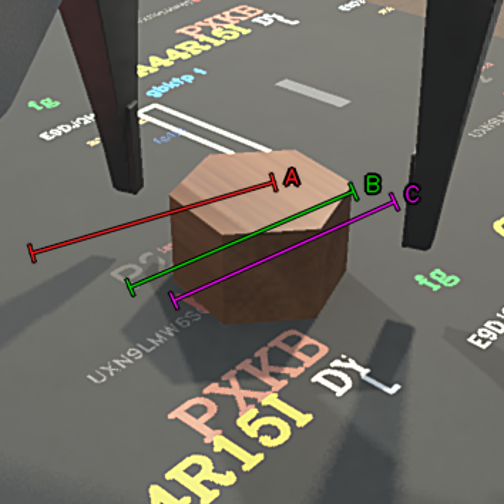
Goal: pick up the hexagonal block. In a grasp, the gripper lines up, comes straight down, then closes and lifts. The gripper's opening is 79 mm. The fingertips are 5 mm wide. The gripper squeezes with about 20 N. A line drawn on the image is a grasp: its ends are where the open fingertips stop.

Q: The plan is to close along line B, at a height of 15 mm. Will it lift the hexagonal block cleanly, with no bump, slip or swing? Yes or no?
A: Yes
